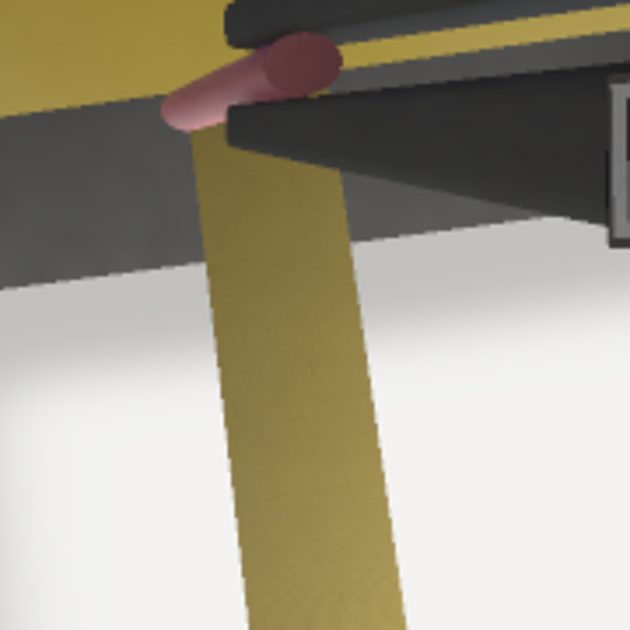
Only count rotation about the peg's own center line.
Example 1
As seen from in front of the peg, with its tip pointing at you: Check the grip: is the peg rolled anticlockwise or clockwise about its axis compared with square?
clockwise
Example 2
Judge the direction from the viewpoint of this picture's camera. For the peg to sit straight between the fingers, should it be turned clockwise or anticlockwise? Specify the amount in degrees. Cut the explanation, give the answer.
clockwise, 10 deg
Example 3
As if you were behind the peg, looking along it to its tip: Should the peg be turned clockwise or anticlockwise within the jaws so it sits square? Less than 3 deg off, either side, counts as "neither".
clockwise
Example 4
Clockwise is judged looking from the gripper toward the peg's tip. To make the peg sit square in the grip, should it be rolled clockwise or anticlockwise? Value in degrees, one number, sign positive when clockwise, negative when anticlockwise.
10
